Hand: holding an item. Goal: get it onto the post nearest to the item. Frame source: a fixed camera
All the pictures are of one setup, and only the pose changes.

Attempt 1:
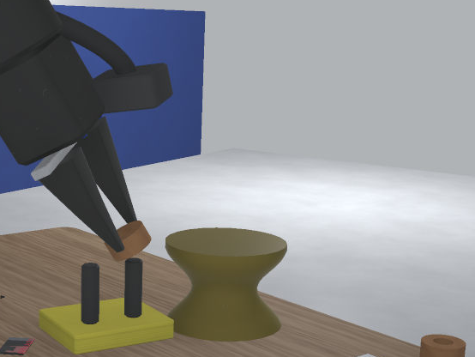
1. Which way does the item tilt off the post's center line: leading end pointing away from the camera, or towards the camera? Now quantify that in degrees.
away, 6°

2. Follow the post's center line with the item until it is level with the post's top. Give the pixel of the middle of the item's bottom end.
[132, 260]

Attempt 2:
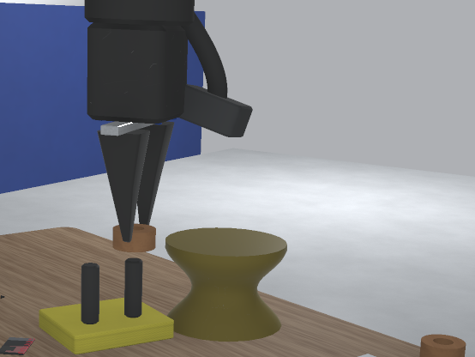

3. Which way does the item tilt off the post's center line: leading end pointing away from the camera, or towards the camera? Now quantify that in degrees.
0°

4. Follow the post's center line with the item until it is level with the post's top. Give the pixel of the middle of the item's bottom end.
[133, 259]

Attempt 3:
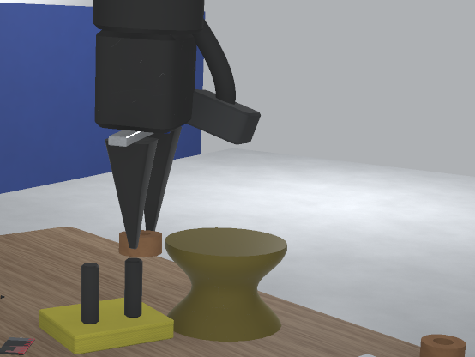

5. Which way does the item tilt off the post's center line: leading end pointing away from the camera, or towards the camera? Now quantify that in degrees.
towards, 3°

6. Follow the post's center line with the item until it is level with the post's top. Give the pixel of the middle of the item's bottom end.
[140, 260]
